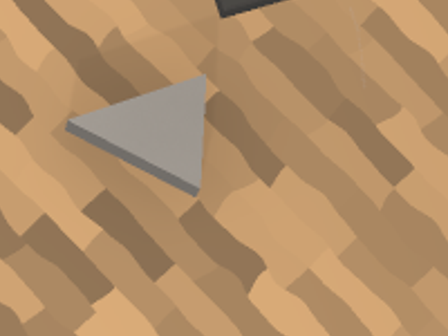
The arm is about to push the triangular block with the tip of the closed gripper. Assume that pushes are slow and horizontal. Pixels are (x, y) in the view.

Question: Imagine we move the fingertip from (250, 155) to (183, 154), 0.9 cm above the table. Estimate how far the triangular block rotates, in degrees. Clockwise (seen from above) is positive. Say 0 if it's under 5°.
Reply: 17
